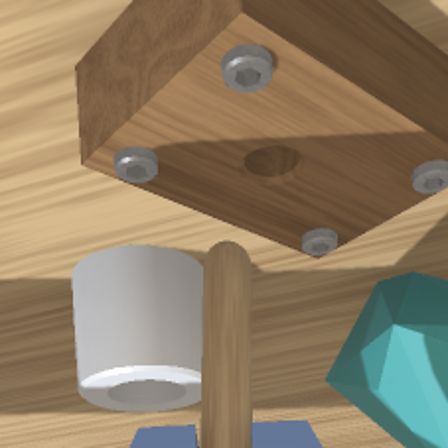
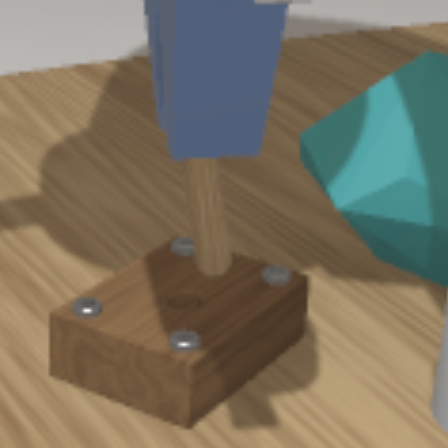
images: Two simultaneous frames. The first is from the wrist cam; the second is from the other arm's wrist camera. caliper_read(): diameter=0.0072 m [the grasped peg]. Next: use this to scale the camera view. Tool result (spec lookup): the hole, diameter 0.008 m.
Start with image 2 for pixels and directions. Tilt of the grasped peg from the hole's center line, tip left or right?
right
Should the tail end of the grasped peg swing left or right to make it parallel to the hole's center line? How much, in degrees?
right, 9.7°
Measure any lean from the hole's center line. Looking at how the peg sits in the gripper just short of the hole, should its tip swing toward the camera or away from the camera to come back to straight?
Its tip should swing 6.2° toward the camera.
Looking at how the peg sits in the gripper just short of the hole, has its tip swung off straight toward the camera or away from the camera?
Its tip has swung 6.2° away from the camera.
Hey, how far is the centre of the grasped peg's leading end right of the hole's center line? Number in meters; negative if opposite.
0.0058
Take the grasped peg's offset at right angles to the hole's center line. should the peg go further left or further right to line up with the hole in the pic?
further left
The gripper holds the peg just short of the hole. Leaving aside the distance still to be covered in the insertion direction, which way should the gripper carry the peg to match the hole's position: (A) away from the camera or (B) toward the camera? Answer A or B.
A
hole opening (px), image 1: x=272, y=166
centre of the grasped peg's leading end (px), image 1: x=227, y=246
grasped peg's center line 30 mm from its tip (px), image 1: x=226, y=428
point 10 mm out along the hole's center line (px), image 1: x=277, y=231
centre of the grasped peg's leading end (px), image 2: x=215, y=273
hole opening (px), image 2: x=185, y=299
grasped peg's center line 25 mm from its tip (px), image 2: x=200, y=165
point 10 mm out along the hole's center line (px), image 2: x=187, y=256
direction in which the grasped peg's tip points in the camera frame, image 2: [0.21, 0.82, 0.53]
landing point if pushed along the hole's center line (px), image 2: x=212, y=315
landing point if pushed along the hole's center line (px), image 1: x=222, y=186
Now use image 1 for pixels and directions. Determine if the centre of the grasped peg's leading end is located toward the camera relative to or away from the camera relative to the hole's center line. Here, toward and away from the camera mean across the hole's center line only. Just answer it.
away
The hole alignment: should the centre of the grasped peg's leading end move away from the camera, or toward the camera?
toward
